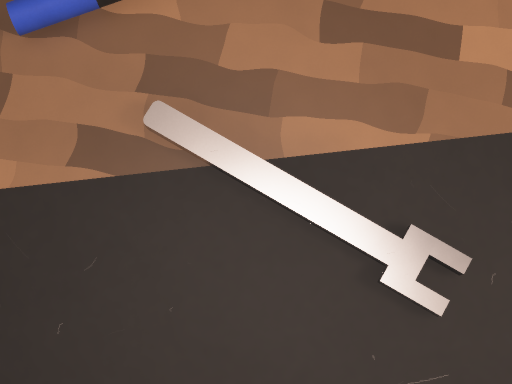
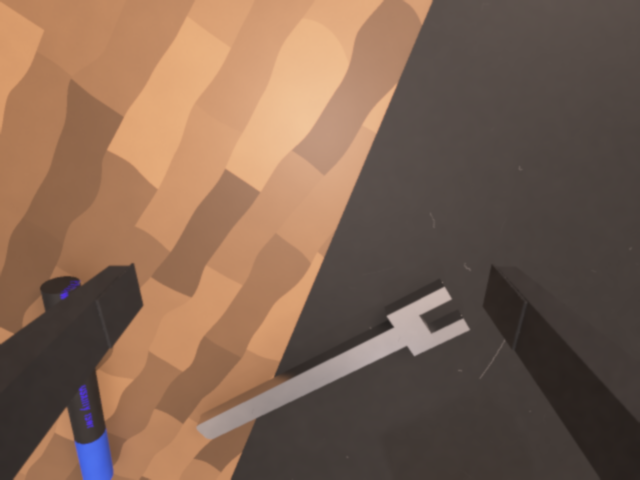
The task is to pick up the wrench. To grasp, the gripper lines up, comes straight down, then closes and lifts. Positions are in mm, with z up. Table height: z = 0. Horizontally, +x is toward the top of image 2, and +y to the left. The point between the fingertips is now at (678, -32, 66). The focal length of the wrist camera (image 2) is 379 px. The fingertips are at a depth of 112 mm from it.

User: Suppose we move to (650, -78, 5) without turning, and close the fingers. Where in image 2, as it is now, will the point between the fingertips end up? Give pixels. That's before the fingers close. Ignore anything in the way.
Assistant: (413, 270)

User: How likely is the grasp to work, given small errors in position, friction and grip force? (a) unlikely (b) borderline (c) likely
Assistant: a

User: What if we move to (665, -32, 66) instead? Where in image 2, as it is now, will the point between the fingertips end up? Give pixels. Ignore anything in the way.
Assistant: (313, 322)

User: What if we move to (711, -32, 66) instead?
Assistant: (311, 179)

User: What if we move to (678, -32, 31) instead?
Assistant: (314, 238)

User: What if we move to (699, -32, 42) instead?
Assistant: (313, 195)

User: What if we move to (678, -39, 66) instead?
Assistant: (337, 285)

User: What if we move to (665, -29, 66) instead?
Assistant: (305, 322)

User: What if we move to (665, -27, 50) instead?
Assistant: (298, 294)
